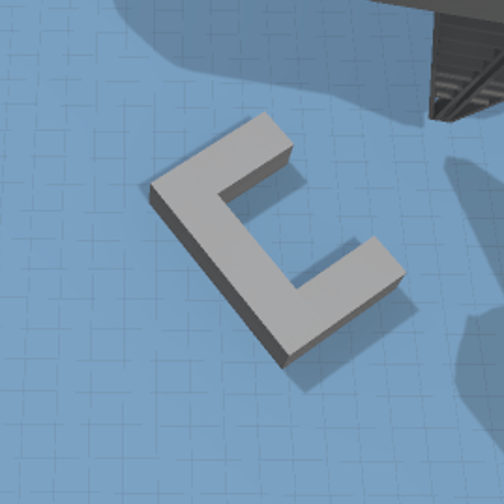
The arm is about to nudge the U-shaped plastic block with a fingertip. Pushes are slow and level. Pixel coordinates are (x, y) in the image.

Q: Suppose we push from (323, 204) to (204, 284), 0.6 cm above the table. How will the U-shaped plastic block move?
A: It slides along with almost no turn.
